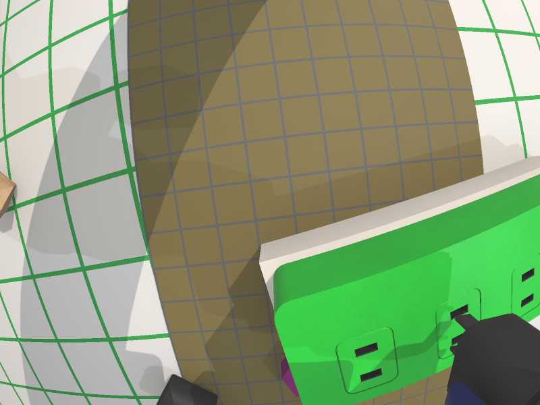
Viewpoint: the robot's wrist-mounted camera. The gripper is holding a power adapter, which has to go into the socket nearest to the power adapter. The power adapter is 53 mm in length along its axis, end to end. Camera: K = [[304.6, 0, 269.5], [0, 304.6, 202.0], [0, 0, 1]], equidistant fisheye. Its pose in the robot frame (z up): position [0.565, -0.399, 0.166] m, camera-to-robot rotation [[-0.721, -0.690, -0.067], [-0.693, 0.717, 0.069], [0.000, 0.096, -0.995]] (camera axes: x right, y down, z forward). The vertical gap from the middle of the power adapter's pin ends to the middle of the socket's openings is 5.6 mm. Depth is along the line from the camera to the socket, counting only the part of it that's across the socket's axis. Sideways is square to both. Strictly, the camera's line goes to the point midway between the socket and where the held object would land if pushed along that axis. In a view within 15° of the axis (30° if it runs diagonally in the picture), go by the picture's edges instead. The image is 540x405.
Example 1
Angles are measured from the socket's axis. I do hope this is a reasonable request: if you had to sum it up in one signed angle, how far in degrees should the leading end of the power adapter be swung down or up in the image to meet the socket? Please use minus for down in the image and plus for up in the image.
-2°

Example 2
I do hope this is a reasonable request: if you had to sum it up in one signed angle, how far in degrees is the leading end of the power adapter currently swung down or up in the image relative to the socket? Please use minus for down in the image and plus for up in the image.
+2°

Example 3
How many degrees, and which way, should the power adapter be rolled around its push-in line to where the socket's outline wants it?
13° counterclockwise.

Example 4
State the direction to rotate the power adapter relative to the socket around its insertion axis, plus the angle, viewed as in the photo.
counterclockwise, 13°

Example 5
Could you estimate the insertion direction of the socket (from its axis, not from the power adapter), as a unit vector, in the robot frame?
[0.00, 0.00, -1.00]

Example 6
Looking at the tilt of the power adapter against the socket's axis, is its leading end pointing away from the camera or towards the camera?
Away

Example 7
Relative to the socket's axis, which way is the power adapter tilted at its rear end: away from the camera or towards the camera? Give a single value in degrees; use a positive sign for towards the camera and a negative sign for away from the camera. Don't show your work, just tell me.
4

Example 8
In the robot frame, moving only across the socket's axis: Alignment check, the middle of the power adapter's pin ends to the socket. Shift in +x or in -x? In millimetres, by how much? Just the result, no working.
3.5 mm -x

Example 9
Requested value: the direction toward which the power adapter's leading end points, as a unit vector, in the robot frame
[-0.07, -0.05, -1.00]

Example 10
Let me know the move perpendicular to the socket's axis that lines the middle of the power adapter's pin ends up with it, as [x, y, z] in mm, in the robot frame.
[-3.5, -2.3, 0.0]

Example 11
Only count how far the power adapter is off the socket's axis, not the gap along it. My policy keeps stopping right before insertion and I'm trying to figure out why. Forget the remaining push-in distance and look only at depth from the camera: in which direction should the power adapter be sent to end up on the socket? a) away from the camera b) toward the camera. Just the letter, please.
a

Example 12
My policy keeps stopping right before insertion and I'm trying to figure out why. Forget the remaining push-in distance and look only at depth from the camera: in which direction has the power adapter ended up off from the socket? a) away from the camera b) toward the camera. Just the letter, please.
b
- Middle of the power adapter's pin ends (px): (459, 331)
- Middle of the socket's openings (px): (459, 325)
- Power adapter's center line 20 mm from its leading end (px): (485, 358)
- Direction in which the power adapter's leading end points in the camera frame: [0.09, -0.08, 0.99]
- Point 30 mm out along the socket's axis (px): (505, 364)
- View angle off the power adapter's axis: 42°
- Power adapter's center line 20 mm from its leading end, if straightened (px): (489, 358)
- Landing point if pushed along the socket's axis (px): (452, 325)
